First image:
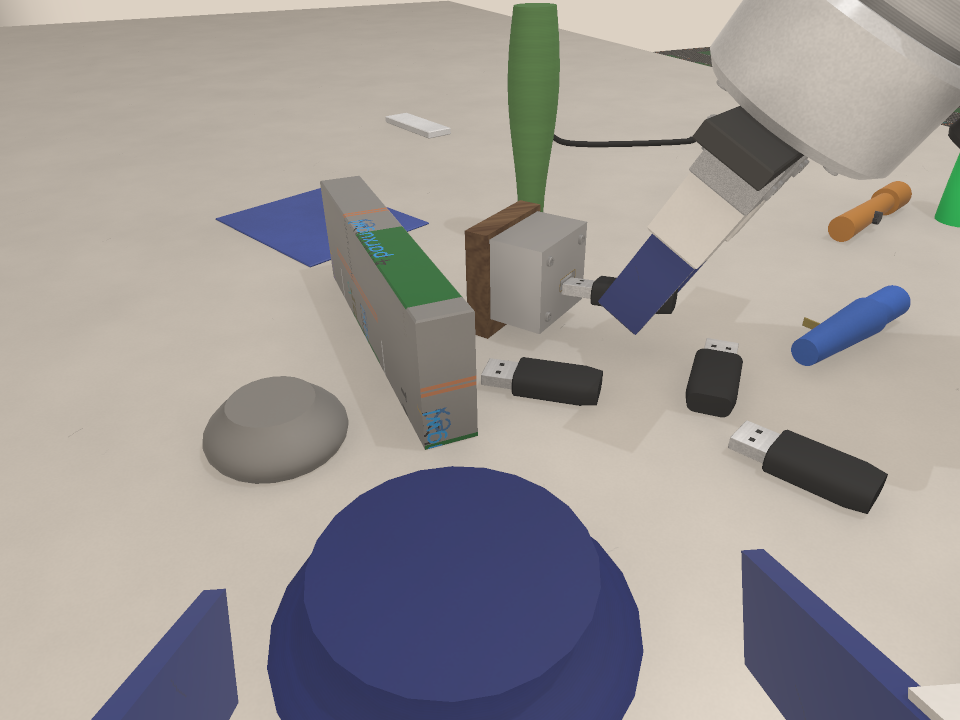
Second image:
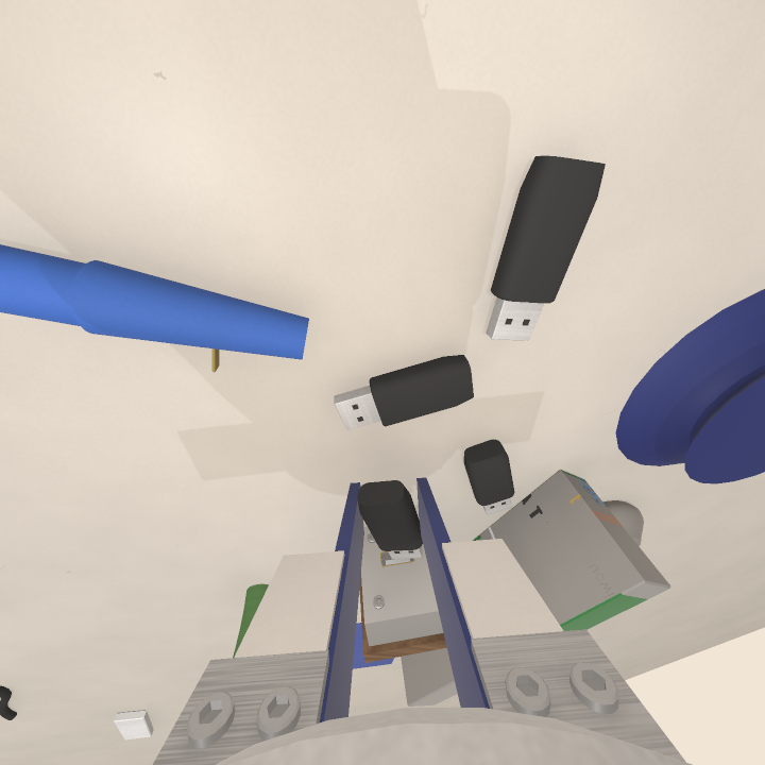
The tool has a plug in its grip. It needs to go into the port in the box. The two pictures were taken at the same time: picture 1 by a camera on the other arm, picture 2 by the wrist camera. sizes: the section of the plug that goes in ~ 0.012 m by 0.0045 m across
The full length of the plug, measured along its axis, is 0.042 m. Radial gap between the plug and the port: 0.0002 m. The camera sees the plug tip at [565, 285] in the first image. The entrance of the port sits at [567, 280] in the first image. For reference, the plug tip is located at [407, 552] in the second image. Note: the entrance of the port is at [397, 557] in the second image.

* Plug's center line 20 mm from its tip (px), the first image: [615, 292]
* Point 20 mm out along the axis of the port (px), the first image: [613, 292]
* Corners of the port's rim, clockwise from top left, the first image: [560, 280], [575, 269], [574, 280], [559, 291]
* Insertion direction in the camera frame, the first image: [-0.82, -0.29, 0.49]
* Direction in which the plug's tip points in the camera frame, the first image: [-0.92, -0.17, 0.34]
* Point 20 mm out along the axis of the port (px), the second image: [396, 529]
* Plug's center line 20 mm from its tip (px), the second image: [396, 527]
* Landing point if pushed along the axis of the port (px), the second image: [407, 554]
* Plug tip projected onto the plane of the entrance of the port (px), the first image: [562, 284]
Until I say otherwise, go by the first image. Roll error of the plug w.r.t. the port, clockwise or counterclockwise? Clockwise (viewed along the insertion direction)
Clockwise
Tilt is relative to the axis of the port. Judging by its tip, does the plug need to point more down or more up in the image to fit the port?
up
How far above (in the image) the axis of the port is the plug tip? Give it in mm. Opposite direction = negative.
-2.2
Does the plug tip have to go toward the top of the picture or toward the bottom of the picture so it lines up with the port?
Up
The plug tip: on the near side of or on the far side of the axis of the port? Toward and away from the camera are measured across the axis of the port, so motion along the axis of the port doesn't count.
Near side
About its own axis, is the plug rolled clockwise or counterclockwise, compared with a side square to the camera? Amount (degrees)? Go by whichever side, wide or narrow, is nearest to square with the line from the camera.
15 degrees counterclockwise
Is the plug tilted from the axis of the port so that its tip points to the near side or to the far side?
Near side
